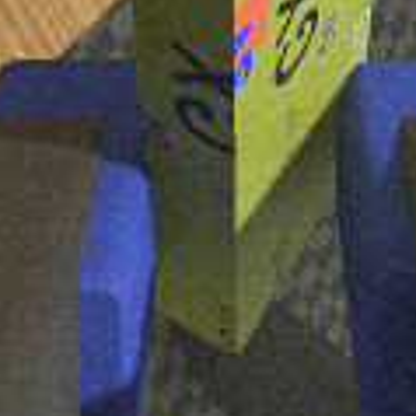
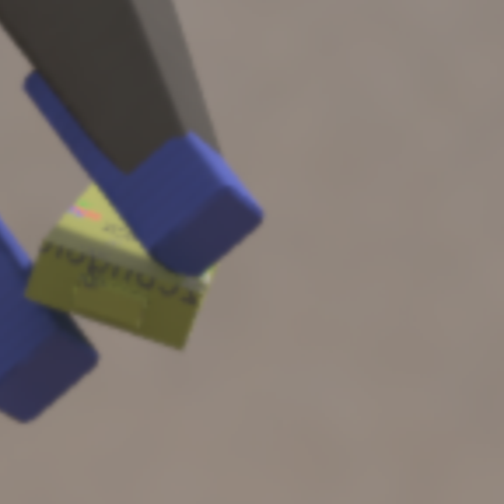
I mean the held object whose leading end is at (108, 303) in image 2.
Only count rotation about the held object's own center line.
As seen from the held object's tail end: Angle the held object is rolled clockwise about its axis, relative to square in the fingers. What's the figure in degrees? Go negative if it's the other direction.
30
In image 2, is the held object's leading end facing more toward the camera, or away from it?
Toward
